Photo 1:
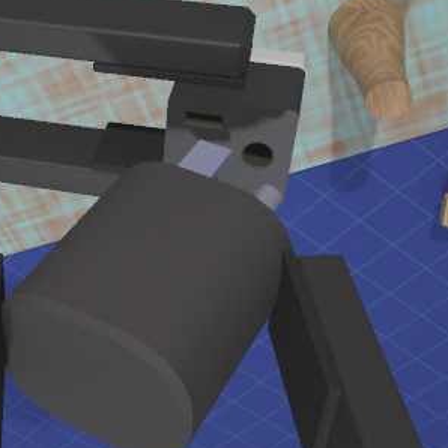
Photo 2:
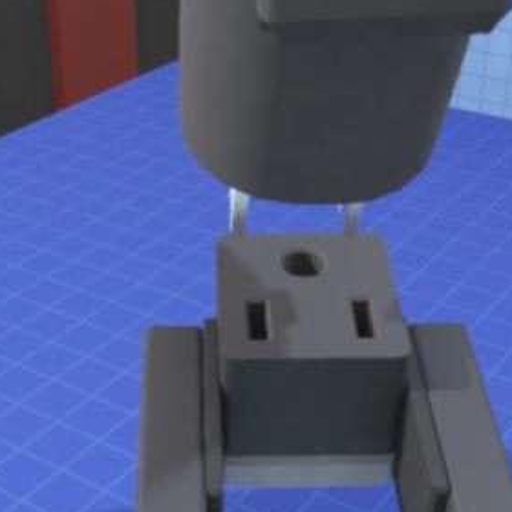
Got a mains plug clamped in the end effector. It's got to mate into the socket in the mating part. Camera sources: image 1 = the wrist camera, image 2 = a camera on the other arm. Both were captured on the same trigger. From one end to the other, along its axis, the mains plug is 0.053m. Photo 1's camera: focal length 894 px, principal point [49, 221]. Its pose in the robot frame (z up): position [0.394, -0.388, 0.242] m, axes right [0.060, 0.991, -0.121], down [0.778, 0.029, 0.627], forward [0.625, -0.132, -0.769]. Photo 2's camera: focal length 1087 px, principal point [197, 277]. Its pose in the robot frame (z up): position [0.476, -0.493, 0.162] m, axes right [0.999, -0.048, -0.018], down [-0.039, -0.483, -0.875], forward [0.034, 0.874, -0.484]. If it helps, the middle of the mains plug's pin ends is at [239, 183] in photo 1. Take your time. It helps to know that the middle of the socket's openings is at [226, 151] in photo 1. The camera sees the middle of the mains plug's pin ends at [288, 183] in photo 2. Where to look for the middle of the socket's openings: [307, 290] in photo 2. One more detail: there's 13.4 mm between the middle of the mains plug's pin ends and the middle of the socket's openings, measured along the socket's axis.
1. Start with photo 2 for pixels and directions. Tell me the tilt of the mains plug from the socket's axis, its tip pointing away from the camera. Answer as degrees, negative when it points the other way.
17

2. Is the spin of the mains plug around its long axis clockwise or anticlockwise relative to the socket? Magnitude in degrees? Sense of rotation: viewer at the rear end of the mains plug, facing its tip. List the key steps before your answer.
Across its tip, its midline runs from [229, 182] to [348, 184]
Matched to the socket, that would run from [229, 182] to [348, 184]
So it's rolled about 0°
So: 0 degrees

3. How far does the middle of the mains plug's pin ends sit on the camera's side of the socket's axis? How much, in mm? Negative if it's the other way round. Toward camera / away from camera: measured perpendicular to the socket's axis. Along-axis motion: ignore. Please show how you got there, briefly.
Photo 2: tip at [288, 183], socket at [307, 290]
Photo 1: tip at [239, 183], socket at [226, 151]
Let g be the gap along the axis, d the offset away from photo 2's camera, and s the offset to the right in photo 2
s ≈ -3.0 mm
In photo 2 it looks 12.6 mm out along the axis: 0.78 g + 0.63 d + 0.01 s = 12.6
In photo 1 it looks 3.6 mm across the axis (right is positive): 1.0 d - 0.03 s = 3.6
Solving: g = 13.4 mm, d = 3.5 mm
So: -3.5

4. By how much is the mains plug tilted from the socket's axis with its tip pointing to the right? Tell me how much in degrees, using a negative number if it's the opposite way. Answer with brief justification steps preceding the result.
Tip at [288, 183]
20 mm back along its center line: [308, 60]
If it were straight, that would be at [296, 27]
The difference has a component of 14.1 px to the right
At about 9.49 px/mm, that's 14.1 / 9.49 = 1.5 mm
Its rear end leans asin(1.5 / 20) = 4° that way, so its tip points to the left
So: -4

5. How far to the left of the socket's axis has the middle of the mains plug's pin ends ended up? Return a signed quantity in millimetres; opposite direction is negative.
3.0

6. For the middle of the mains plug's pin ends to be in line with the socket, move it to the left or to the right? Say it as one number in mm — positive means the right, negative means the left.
3.0
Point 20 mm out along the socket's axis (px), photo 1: [211, 213]
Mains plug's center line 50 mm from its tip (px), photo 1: [97, 367]
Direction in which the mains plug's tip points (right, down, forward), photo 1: [0.55, -0.57, 0.61]
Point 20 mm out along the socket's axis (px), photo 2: [316, 152]
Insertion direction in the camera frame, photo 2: [0.01, 0.78, 0.62]
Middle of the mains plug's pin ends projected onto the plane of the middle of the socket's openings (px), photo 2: [284, 272]
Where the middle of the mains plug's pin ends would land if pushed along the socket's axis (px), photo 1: [248, 143]
